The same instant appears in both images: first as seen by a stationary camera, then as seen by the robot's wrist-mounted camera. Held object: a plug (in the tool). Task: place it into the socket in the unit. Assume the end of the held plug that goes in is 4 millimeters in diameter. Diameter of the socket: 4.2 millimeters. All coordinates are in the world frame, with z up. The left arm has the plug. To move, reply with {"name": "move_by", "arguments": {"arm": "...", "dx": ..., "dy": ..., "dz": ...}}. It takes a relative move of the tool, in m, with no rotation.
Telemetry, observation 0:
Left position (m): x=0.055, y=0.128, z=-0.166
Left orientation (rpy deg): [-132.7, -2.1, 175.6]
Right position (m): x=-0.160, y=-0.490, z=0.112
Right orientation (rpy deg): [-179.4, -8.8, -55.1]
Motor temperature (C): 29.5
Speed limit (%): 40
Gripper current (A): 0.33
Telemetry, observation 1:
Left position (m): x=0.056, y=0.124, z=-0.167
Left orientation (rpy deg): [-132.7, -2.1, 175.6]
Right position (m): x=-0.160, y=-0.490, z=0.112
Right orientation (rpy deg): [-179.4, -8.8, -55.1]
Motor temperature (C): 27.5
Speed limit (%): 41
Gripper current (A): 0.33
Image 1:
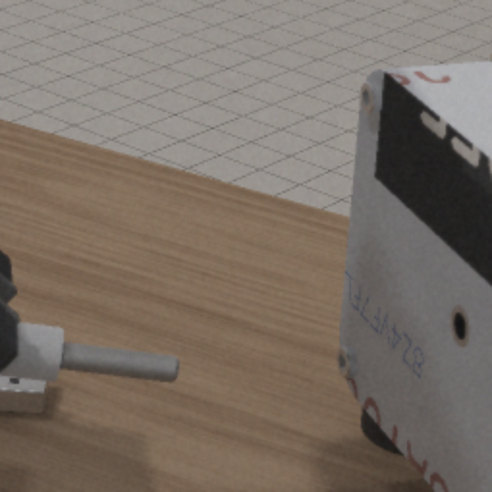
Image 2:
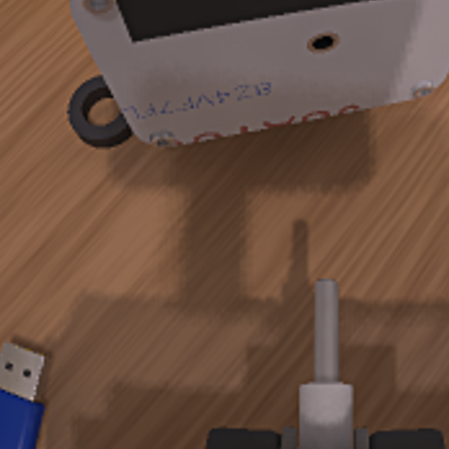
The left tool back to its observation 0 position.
{"name": "move_by", "arguments": {"arm": "left", "dx": -0.001, "dy": 0.004, "dz": 0.001}}

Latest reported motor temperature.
27.5 C

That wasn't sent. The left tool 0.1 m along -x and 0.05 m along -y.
{"name": "move_by", "arguments": {"arm": "left", "dx": -0.100, "dy": -0.050, "dz": 0.000}}
